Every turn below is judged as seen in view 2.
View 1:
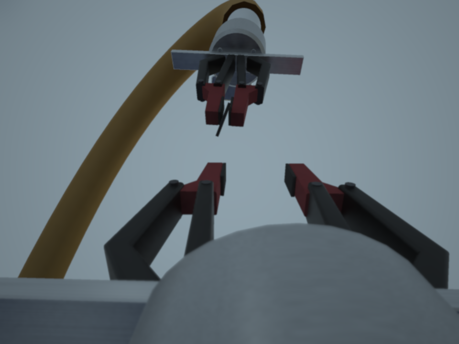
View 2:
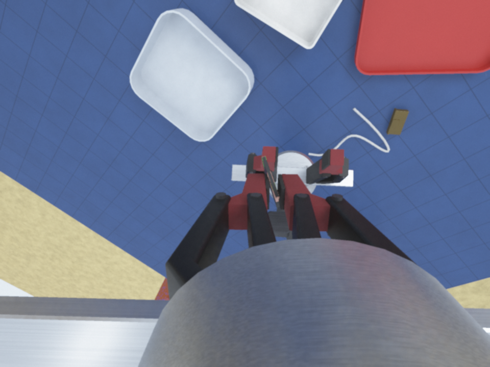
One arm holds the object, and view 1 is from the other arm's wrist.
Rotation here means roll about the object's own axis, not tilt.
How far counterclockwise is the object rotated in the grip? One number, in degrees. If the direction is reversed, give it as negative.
18
